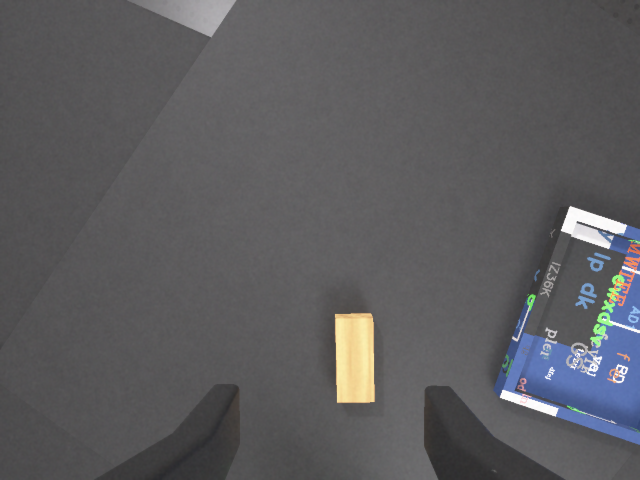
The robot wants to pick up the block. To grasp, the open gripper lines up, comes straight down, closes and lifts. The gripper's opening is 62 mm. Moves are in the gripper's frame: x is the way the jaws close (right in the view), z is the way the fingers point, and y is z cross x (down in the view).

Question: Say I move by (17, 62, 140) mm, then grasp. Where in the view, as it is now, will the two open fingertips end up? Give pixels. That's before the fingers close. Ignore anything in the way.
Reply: (312, 401) and (398, 402)

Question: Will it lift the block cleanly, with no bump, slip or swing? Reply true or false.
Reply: true

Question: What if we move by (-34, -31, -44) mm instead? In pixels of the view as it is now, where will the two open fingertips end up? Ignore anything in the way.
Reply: (33, 380) and (315, 382)

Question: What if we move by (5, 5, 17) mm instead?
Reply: (263, 406) and (426, 407)
